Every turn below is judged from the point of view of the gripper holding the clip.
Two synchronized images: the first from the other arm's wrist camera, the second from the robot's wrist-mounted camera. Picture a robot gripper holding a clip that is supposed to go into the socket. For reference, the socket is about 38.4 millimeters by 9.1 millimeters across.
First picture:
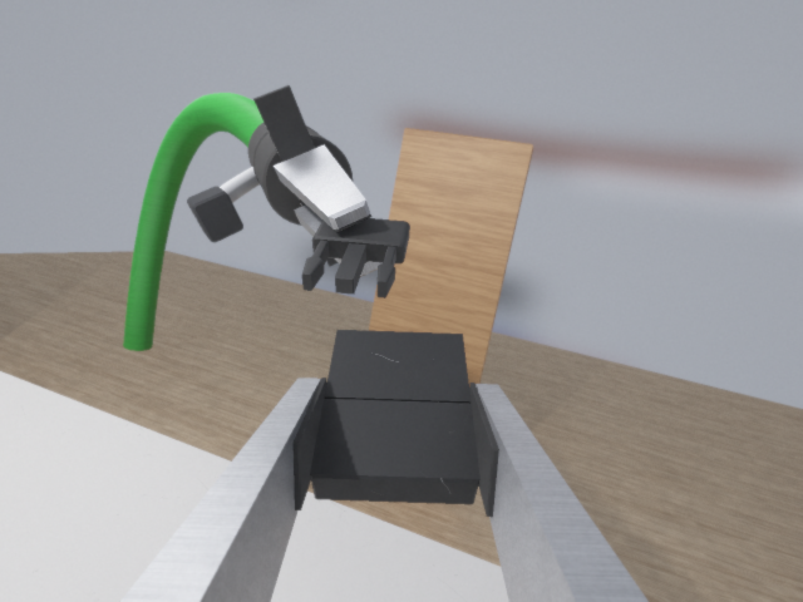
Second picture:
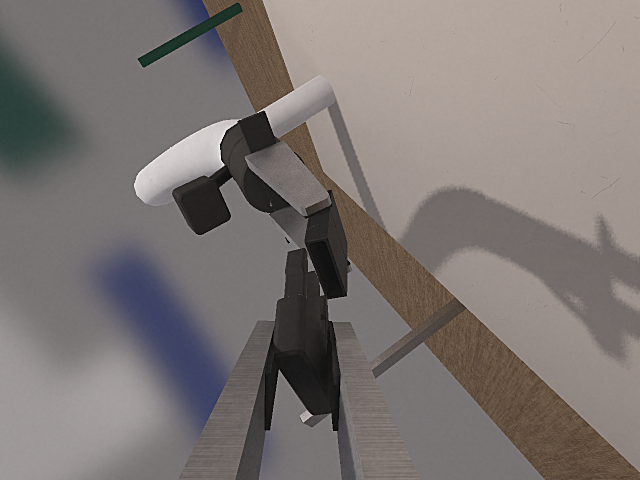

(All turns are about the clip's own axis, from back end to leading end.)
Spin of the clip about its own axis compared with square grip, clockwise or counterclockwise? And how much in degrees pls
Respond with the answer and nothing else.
19° counterclockwise
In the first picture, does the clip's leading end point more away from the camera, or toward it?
toward
